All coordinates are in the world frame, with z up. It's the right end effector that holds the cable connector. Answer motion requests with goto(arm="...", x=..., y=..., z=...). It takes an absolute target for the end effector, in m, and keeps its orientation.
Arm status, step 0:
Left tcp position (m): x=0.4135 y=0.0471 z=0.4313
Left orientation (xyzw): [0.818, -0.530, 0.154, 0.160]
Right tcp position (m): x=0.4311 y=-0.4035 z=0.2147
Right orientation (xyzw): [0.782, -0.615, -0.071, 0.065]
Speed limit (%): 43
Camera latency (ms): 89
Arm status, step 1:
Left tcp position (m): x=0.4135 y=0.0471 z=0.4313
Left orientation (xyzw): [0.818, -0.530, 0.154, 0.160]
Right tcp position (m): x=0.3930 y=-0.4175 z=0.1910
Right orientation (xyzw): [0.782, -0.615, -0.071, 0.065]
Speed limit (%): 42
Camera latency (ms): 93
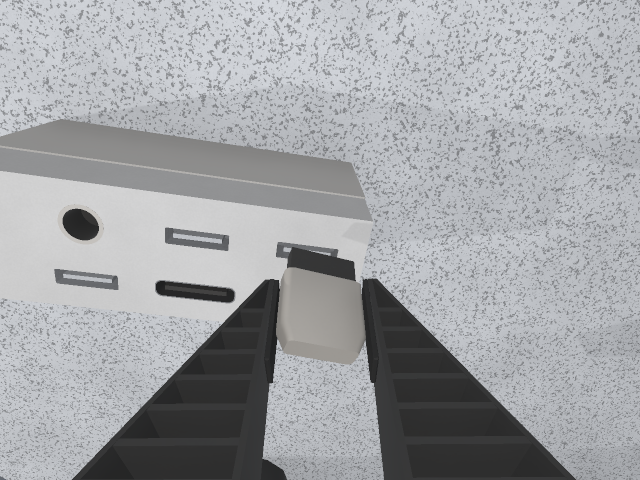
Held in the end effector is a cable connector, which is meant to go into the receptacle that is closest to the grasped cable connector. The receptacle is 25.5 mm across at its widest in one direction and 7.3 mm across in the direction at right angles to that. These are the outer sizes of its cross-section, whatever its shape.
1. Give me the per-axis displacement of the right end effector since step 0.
x=-0.0381 y=-0.0140 z=-0.0237
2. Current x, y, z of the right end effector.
x=0.3930 y=-0.4175 z=0.1910
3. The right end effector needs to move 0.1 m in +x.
goto(arm="right", x=0.4930, y=-0.4175, z=0.1910)
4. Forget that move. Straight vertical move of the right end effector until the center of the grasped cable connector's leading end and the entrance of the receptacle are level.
goto(arm="right", x=0.3930, y=-0.4175, z=0.1774)
